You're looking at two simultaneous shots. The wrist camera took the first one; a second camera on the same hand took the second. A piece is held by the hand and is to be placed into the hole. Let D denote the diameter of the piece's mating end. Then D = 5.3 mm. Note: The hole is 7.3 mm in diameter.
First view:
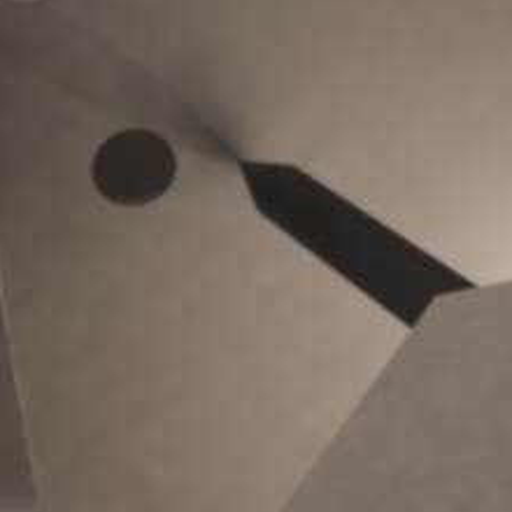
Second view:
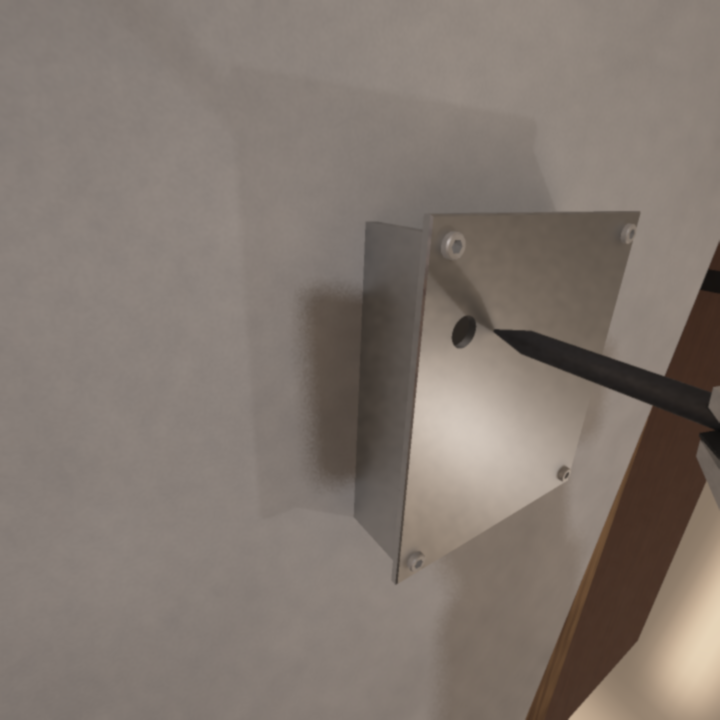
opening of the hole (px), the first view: [135, 168]
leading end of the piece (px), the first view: [242, 164]
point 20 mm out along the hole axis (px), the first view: [207, 247]
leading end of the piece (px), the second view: [494, 330]
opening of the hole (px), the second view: [464, 332]
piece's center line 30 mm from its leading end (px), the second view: [639, 384]
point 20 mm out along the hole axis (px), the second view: [549, 366]
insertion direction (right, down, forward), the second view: [-0.58, -0.34, 0.74]
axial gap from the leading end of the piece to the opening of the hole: 0.2 mm
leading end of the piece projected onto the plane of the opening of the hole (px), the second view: [493, 330]
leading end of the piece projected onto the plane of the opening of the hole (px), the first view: [241, 164]
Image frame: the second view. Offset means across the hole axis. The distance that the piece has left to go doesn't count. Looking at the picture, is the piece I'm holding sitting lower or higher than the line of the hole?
higher
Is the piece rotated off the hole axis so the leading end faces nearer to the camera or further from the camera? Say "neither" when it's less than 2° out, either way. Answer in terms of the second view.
nearer
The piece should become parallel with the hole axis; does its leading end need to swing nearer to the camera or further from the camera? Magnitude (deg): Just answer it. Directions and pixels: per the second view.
further, 5°
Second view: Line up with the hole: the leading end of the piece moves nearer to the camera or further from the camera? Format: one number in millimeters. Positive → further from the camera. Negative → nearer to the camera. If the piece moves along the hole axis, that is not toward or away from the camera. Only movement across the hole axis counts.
-9.3
